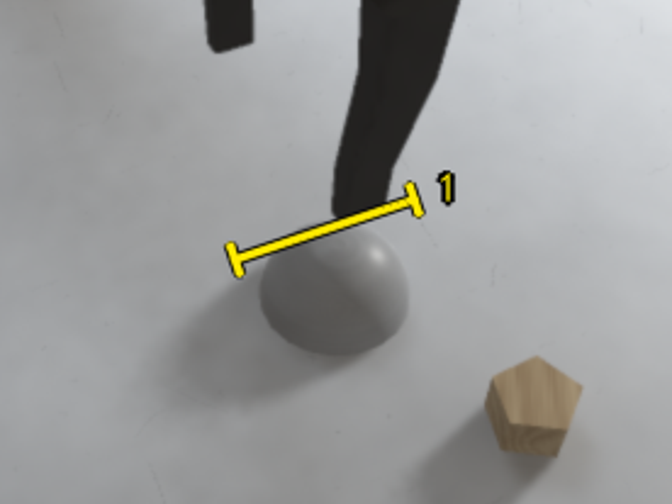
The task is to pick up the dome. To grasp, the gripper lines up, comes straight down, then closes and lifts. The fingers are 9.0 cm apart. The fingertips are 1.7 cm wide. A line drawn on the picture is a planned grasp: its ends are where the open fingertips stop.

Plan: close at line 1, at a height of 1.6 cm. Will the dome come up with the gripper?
No
